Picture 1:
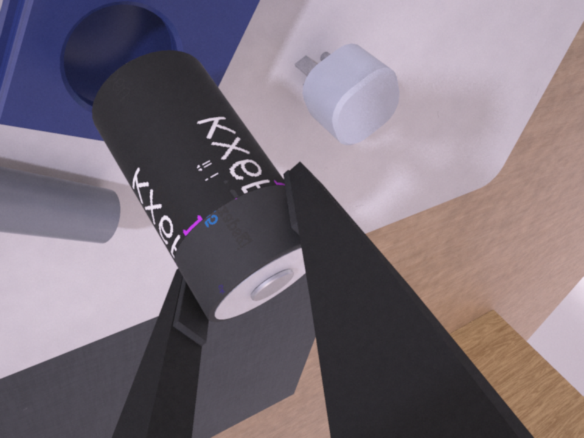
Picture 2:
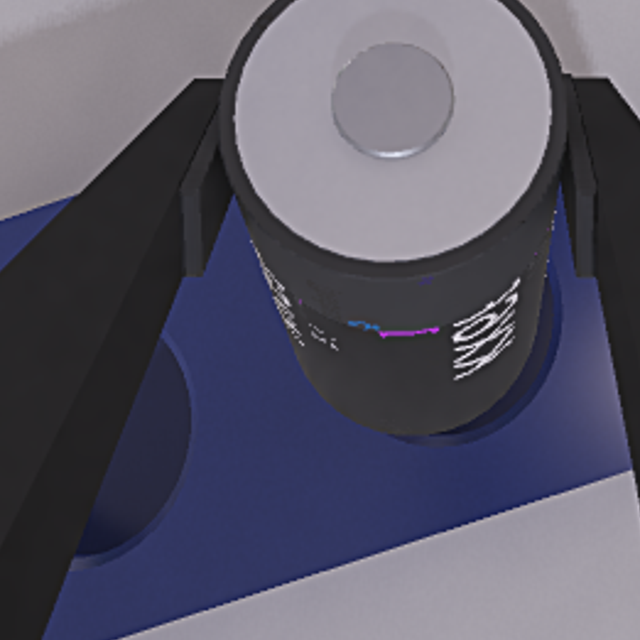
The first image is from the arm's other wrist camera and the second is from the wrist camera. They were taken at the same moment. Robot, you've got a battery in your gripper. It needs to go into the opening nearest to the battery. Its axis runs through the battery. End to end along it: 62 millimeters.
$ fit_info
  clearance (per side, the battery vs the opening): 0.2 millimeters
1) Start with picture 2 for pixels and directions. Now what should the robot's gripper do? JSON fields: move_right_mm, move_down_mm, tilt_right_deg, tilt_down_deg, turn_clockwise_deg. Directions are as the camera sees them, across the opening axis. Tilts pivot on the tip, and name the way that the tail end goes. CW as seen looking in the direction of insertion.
{"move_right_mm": -0.1, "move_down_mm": 0.1, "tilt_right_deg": -8, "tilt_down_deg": 14, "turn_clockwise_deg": 0}
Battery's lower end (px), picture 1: (151,98)
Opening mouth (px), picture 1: (125,64)
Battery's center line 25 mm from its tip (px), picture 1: (196,167)
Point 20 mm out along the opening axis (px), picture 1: (151,98)
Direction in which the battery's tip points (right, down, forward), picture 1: [-0.54, -0.78, 0.31]
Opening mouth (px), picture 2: (437,309)
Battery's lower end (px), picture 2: (413,301)
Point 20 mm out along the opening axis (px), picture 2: (412,301)
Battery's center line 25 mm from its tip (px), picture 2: (406,235)
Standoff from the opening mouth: 19.7 mm
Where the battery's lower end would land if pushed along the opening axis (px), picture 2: (438,308)
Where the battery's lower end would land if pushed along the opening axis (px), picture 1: (125,64)
